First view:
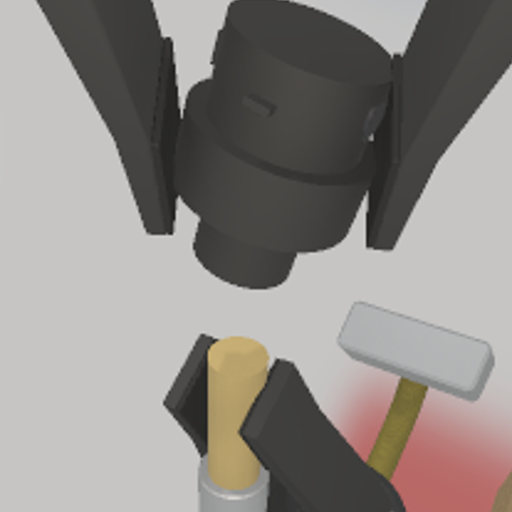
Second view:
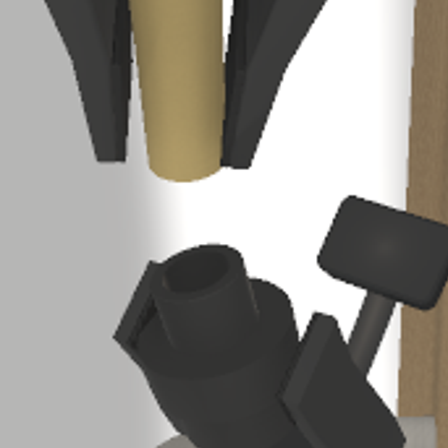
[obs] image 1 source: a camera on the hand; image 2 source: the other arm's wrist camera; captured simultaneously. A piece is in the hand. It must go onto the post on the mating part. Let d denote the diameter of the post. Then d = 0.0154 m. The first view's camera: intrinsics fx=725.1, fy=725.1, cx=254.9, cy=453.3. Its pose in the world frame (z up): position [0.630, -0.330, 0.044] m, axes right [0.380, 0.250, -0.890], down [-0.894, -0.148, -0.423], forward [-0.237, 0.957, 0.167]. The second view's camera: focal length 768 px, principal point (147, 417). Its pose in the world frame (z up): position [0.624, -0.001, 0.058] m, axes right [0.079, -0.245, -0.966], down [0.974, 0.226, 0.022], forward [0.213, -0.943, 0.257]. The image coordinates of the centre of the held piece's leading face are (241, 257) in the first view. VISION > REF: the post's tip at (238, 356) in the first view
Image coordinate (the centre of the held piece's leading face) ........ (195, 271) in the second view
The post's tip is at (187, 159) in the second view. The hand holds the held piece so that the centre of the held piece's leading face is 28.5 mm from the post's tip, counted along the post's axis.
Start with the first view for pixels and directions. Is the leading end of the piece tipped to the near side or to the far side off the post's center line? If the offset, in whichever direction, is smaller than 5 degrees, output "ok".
ok
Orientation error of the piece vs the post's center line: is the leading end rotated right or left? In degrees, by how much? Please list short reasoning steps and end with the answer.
Leading end at (241, 257)
30 mm back along its center line: (285, 126)
If it were straight, that would be at (246, 119)
The difference has a component of 38.4 px right
At about 5.33 px/mm, that's 38.4 / 5.33 = 7.2 mm
Its back end leans asin(7.2 / 30) = 14° that way, so its leading end points left
Answer: 14 degrees left
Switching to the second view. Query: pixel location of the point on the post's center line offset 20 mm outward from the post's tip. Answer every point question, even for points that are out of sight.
(193, 241)
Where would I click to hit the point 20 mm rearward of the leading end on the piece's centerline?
(217, 338)
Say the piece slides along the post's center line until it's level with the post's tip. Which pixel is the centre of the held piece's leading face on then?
(187, 159)
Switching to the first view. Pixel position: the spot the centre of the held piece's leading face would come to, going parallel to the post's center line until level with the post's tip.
(238, 356)
